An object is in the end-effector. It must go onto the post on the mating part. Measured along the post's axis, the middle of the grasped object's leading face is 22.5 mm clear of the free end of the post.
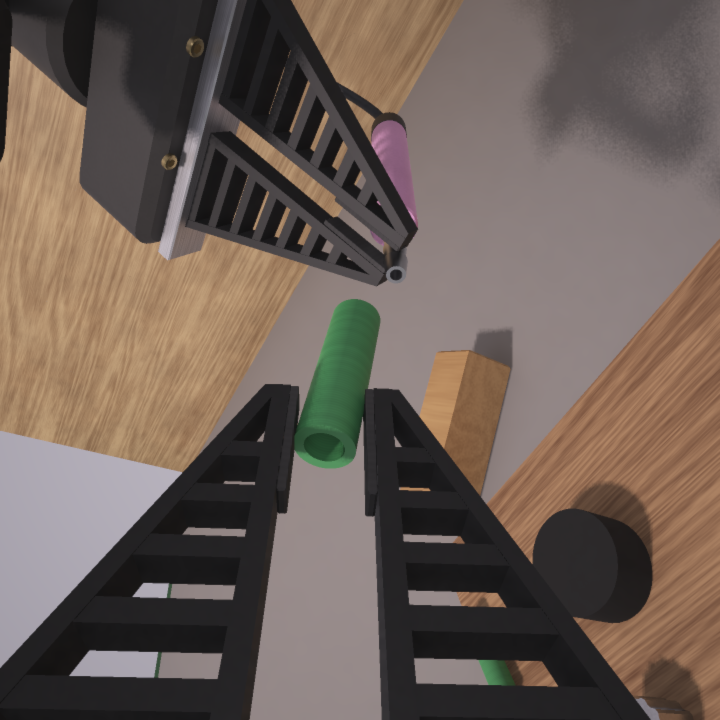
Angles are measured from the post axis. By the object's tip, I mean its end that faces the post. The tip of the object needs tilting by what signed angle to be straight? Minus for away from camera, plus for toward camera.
+2°
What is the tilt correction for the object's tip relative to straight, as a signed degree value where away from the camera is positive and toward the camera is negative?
-2°
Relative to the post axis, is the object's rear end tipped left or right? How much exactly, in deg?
Left, 6 degrees
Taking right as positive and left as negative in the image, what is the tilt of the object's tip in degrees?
6°
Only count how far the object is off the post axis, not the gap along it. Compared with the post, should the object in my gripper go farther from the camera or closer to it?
It should go farther from the camera.
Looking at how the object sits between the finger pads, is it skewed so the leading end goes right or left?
Right
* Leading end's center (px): (356, 318)
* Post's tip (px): (396, 274)
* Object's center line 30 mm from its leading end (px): (333, 412)
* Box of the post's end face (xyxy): [386, 266, 406, 283]
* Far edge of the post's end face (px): (395, 283)
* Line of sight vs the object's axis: 36 degrees
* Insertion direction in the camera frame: [0.03, -0.64, 0.77]
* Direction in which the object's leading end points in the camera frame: [0.14, -0.62, 0.77]
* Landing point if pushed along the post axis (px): (359, 266)
